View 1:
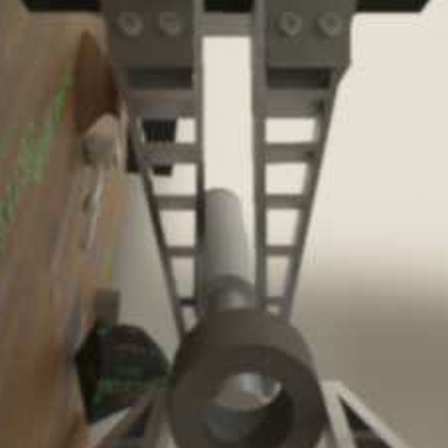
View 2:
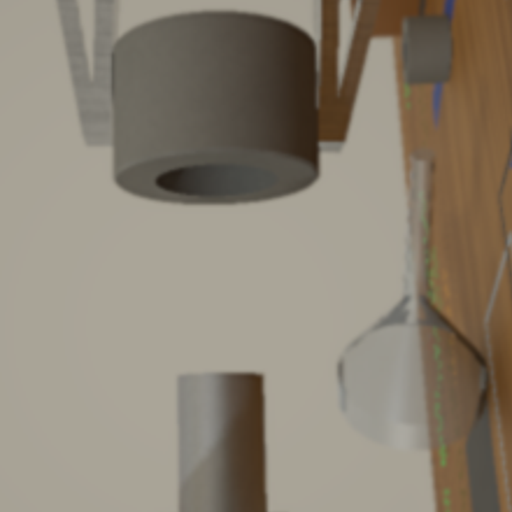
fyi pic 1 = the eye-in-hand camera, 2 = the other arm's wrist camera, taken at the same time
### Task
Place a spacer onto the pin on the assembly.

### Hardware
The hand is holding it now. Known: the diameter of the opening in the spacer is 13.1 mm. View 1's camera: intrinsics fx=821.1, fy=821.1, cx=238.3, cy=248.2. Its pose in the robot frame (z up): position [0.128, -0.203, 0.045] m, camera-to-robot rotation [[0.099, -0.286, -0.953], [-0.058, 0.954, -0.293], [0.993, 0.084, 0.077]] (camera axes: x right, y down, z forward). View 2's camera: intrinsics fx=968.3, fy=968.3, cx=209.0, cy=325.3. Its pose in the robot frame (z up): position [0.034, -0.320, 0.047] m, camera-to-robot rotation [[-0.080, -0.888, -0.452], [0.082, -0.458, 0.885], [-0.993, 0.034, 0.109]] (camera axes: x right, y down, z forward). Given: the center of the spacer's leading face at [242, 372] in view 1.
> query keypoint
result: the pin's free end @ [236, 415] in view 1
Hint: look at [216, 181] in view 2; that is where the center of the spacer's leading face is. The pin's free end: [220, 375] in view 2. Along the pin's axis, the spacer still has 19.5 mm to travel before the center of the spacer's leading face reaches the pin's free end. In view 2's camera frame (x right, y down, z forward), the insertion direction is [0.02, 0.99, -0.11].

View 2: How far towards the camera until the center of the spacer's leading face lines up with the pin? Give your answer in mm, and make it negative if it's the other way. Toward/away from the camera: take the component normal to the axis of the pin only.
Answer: -17.9

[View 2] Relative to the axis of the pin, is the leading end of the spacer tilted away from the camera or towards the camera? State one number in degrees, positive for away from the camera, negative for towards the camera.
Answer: 0
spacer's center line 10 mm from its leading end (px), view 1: [246, 403]
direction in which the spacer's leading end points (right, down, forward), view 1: [-0.05, -0.29, 0.96]
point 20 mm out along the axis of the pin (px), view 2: [217, 215]
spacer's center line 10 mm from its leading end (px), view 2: [214, 90]
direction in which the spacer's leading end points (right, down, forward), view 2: [0.02, 0.99, -0.11]
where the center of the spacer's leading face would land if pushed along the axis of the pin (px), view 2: [219, 364]
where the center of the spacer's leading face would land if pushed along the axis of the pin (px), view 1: [237, 324]

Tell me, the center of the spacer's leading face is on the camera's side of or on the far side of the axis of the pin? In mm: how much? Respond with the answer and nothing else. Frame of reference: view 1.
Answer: camera's side, 17.8 mm

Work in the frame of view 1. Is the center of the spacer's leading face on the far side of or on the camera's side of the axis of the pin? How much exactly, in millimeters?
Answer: camera's side, 17.8 mm
